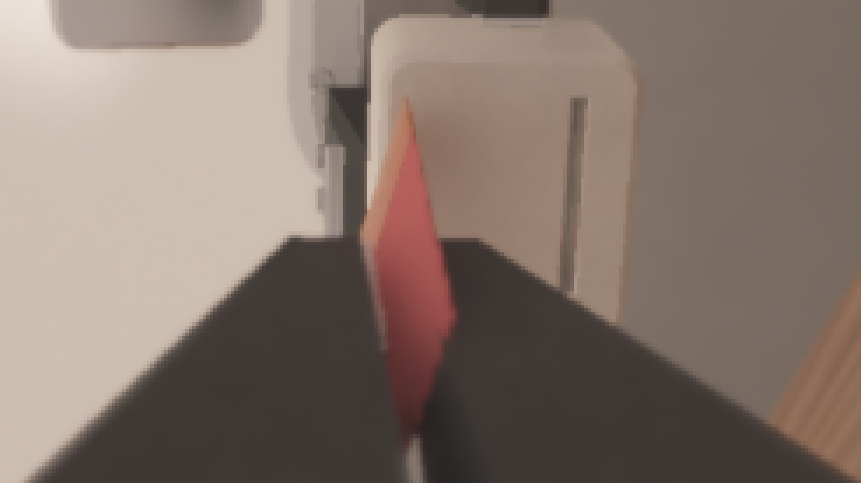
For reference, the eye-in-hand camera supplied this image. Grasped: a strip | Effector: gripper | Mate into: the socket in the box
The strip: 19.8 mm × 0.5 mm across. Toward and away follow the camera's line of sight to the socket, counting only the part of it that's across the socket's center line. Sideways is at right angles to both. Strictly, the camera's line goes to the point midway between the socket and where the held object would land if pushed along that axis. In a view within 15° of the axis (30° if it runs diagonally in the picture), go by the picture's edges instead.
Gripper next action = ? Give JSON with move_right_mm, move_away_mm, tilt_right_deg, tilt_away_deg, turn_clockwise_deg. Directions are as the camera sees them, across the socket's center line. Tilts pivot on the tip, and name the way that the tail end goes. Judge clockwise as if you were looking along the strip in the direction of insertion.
{"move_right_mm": 17.9, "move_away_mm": 8.5, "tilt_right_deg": 2, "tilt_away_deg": -4, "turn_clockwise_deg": -14}

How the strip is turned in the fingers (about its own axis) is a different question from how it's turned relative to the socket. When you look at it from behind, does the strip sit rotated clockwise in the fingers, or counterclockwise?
clockwise

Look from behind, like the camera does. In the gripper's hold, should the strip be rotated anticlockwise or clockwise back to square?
It should be rotated anticlockwise by 14 degrees.

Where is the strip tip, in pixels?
(378, 186)

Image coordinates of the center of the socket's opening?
(574, 197)

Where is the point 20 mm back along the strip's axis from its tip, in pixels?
(390, 284)

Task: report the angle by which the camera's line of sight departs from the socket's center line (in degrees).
24°

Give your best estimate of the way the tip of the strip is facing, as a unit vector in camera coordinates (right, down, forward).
[0.01, -0.31, 0.95]

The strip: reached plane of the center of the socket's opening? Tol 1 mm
yes

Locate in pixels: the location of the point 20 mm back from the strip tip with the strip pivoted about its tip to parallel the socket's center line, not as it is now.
(392, 269)

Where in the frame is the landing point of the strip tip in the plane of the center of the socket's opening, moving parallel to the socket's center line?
(377, 182)
